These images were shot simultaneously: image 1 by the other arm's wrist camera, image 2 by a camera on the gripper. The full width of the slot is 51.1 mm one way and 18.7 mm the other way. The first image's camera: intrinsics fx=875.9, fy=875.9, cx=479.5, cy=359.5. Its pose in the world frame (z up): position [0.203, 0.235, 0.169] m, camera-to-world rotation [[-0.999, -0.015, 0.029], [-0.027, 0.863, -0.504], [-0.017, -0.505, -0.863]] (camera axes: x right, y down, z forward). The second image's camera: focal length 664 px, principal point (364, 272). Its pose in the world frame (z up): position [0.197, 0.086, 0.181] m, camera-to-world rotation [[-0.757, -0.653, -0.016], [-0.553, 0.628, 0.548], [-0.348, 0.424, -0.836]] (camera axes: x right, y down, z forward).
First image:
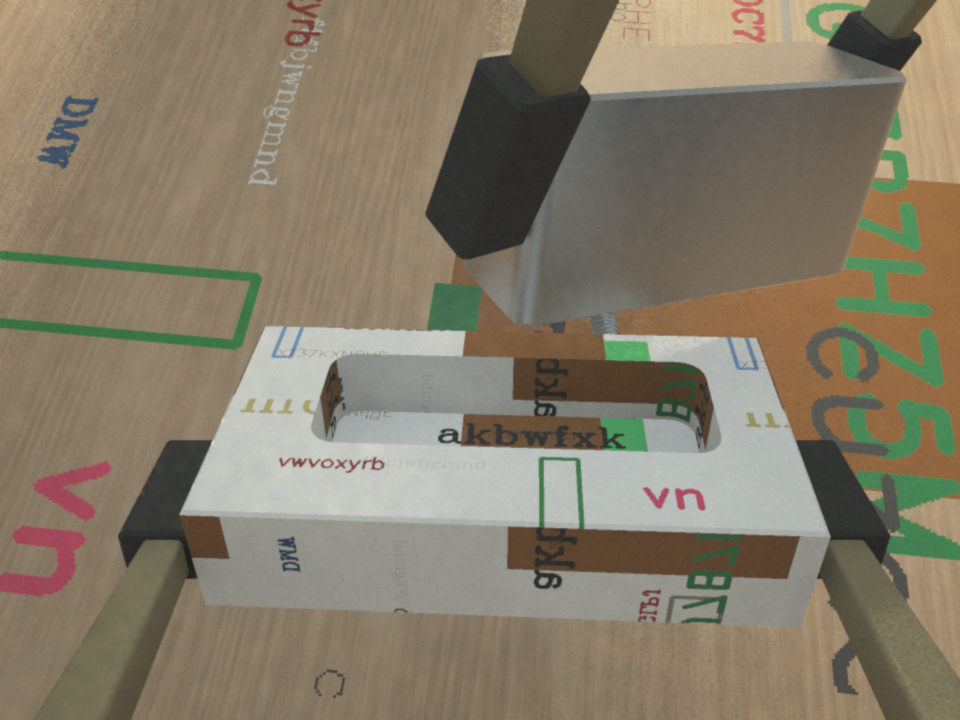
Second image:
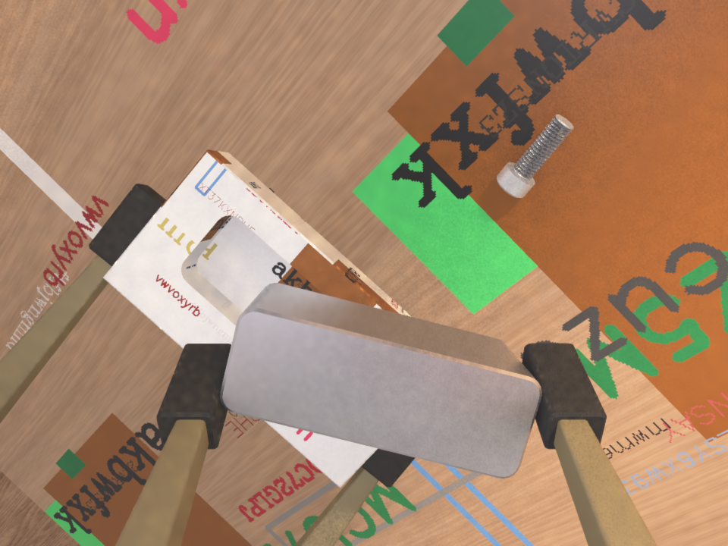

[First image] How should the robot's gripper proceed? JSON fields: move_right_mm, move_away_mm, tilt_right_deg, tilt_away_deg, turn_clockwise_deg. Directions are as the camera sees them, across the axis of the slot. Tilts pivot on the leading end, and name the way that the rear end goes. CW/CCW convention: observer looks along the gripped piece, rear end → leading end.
{"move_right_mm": -17.1, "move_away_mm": -12.6, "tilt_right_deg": -4, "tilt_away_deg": -4, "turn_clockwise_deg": 27}

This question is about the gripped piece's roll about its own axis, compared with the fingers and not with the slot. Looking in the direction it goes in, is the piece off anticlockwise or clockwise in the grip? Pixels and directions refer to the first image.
clockwise

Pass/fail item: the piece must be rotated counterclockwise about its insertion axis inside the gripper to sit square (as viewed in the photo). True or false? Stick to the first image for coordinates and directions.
True
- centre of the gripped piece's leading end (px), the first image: (658, 268)
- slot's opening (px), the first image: (515, 399)
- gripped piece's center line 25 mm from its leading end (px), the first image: (699, 73)
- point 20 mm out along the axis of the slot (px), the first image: (518, 265)
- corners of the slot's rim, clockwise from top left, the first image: (333, 353), (702, 362), (726, 454), (305, 441)
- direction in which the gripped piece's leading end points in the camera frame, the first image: [-0.08, 0.84, 0.54]
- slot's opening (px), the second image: (287, 317)
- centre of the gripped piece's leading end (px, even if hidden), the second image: (377, 353)
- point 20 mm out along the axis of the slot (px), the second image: (265, 339)
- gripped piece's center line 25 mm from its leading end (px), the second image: (380, 393)
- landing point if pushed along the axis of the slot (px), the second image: (382, 337)
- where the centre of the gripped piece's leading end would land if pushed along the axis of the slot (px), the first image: (647, 354)

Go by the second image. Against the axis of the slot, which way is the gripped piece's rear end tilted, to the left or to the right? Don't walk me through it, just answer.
right

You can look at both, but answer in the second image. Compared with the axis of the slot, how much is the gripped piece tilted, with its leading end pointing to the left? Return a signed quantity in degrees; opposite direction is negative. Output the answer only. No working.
+5.6
